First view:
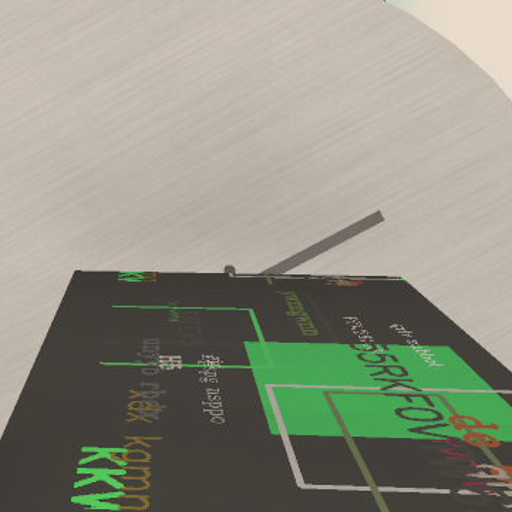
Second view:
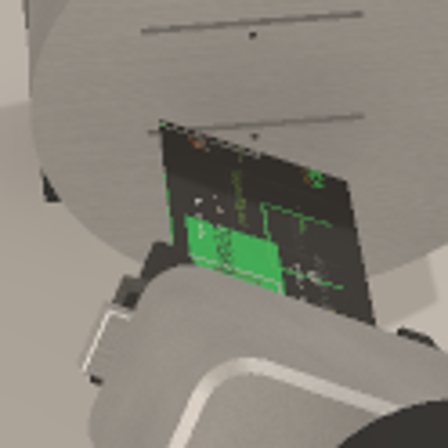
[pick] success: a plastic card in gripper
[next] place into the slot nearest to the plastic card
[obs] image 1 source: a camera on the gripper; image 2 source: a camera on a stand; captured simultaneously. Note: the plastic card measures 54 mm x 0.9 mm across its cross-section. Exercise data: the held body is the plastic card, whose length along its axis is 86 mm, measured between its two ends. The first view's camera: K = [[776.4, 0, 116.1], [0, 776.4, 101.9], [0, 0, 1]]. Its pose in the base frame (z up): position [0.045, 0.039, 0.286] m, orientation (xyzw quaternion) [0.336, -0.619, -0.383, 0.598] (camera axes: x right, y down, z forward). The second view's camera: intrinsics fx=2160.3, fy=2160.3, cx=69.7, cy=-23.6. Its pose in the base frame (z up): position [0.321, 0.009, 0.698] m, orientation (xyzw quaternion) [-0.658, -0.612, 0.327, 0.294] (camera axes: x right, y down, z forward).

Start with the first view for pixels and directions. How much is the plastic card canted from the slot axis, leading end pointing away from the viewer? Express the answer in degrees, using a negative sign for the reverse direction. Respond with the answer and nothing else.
0

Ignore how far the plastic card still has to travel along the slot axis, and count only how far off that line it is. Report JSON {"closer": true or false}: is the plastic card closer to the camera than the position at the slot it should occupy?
{"closer": true}

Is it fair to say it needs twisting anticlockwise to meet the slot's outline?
Yes

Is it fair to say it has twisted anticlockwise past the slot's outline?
No
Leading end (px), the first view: [235, 275]
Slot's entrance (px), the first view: [240, 289]
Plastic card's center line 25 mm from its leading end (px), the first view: [253, 324]
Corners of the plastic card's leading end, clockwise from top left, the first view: [83, 270], [392, 276], [392, 281], [83, 275]
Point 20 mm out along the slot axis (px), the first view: [253, 327]
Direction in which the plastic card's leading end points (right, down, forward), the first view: [0.06, -0.04, 1.00]
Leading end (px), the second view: [254, 151]
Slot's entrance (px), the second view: [254, 125]
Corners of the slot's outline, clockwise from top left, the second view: [148, 130], [360, 113], [360, 119], [148, 136]
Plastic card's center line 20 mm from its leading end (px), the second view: [262, 206]
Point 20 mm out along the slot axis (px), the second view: [263, 178]
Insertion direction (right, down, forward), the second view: [-0.04, -0.61, 0.79]
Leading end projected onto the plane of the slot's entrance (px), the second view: [252, 136]
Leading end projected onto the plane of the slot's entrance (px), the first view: [232, 267]
